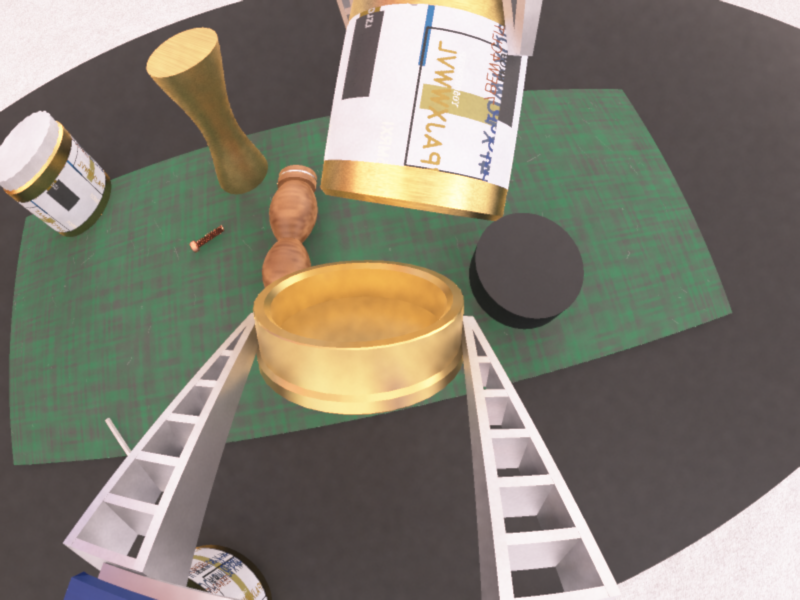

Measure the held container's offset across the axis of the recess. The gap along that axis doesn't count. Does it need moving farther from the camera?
No.
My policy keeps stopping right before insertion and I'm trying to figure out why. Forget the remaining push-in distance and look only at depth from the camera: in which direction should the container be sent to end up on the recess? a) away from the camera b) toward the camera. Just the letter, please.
b
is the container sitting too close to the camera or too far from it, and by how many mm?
too far from the camera, 4 mm
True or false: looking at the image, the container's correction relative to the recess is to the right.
False
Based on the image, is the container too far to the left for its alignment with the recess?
No
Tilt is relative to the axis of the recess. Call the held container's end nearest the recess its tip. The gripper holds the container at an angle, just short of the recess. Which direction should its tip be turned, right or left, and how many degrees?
Right, 9.1 degrees
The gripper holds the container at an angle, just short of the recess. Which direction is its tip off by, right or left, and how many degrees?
Left, 9.1 degrees
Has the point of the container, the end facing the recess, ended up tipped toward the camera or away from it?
Toward the camera
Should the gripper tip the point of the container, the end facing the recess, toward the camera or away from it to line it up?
Away from it
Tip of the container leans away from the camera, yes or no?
No
